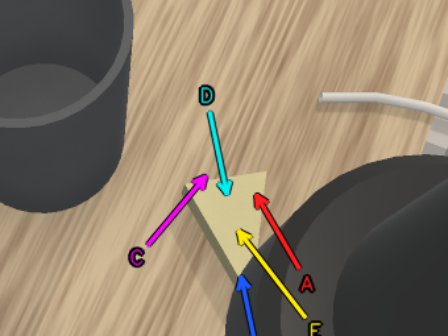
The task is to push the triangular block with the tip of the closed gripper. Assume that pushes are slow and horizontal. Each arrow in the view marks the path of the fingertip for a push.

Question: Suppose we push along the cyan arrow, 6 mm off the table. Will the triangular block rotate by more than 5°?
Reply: No.
